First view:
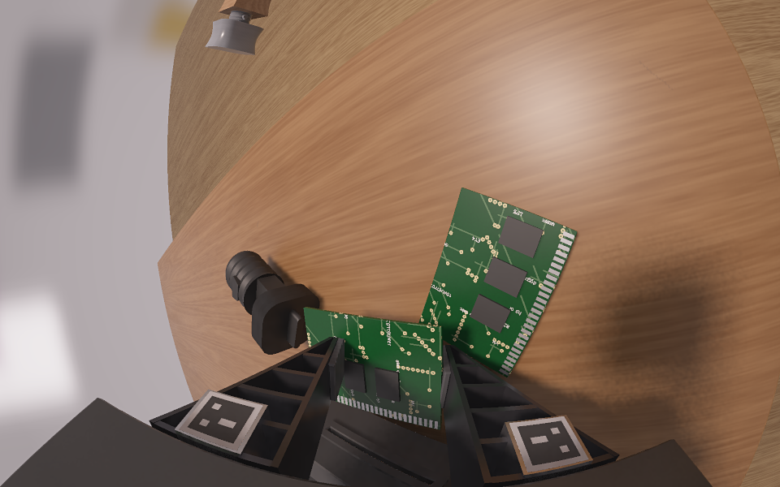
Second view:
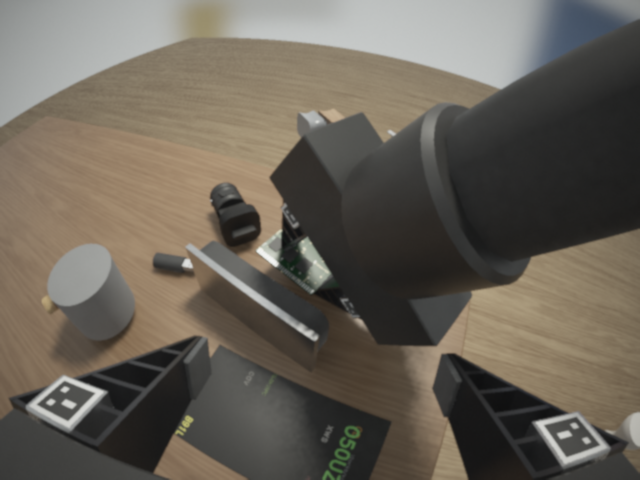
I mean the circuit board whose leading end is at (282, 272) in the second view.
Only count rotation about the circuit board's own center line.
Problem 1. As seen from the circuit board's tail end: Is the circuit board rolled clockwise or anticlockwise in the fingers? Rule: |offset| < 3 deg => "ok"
Clockwise
